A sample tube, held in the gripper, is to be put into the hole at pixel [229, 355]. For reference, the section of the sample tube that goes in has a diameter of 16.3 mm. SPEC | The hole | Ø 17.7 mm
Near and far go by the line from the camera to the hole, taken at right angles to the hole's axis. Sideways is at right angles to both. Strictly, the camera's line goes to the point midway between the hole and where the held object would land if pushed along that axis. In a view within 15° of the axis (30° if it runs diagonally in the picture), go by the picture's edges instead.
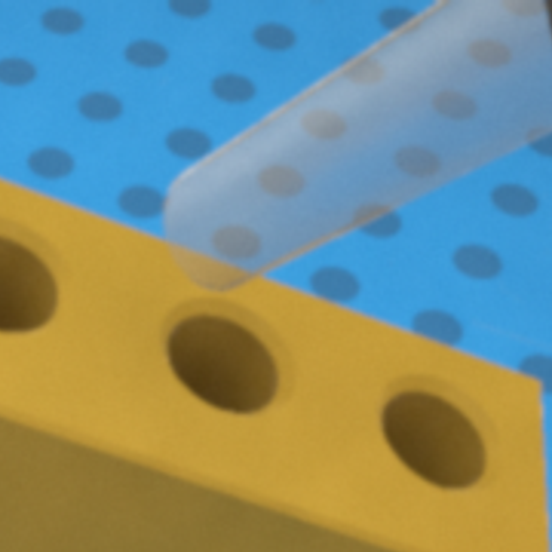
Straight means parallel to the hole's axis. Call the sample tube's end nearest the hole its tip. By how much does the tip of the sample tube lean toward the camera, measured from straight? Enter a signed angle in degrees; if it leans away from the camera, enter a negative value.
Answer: -16°

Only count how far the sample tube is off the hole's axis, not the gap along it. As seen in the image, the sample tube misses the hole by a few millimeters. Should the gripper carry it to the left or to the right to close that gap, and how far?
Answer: To the right, 11.7 mm

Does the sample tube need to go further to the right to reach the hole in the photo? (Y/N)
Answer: Y

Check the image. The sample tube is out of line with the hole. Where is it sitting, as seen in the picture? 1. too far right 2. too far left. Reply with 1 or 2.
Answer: 2

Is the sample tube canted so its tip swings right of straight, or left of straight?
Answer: Left

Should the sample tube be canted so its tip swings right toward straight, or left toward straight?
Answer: Right

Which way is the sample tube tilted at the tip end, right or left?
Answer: Left

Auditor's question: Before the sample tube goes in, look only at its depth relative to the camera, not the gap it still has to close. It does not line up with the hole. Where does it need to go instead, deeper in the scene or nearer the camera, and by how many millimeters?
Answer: Nearer the camera, 3.0 mm

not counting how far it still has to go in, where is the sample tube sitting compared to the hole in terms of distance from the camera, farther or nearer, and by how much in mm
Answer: farther, 3.0 mm
